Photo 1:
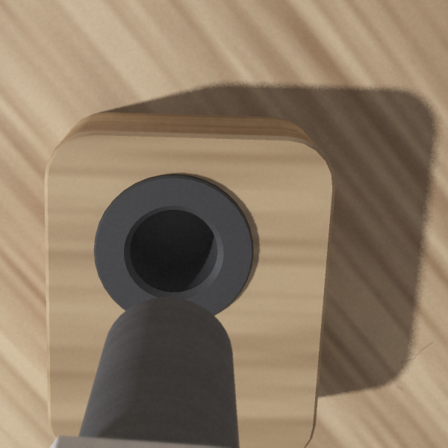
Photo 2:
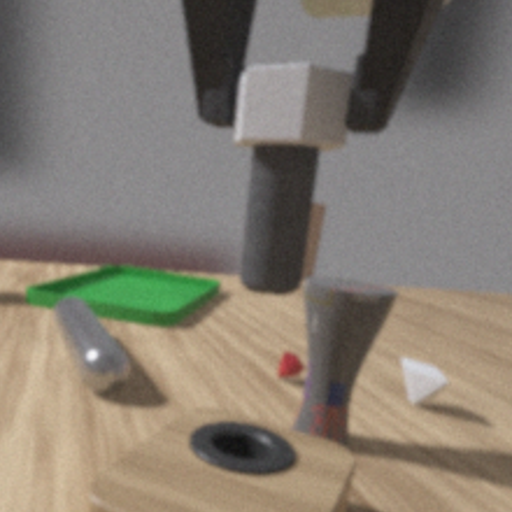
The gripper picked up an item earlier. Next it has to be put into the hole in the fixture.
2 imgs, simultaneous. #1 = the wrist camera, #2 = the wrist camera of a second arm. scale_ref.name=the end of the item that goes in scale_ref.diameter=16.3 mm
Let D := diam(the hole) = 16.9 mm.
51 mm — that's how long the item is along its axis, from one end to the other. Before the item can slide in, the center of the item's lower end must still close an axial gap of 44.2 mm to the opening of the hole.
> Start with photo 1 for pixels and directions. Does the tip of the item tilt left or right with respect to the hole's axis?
right

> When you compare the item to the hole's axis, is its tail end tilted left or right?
left
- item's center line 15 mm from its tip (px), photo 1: (161,418)
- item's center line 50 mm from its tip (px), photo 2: (294,80)
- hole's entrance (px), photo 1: (173,253)
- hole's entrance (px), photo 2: (242,443)

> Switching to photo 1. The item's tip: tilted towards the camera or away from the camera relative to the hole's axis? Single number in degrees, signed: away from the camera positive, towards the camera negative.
-1

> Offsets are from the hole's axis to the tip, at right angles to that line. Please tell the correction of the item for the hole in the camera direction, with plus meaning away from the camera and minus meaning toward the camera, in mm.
+4 mm

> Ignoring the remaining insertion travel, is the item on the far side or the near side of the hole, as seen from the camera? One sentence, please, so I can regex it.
It is on the near side.
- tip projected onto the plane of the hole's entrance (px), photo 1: (172,235)
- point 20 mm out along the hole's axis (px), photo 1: (172,297)
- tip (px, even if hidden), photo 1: (168,348)
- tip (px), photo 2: (269,290)
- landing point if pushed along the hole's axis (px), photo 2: (245,438)
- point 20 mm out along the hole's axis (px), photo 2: (252,378)

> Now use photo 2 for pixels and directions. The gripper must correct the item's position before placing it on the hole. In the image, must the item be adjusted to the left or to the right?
To the left
